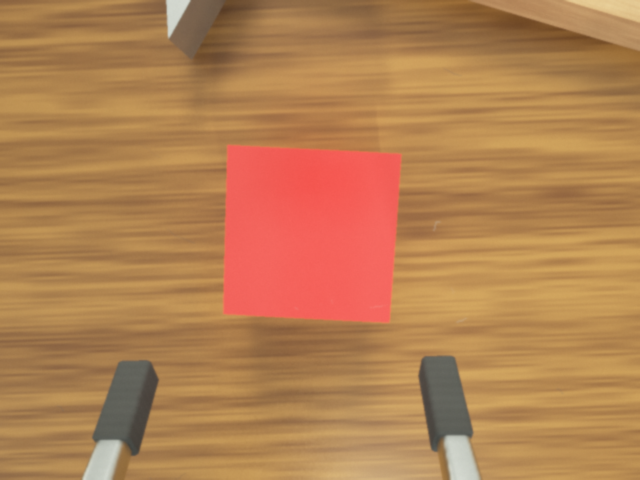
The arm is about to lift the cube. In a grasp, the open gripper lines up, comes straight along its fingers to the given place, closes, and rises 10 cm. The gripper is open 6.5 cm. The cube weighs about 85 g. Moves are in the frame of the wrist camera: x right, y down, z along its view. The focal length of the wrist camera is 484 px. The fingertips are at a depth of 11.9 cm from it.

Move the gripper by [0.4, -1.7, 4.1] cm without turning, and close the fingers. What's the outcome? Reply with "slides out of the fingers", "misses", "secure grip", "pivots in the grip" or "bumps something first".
secure grip
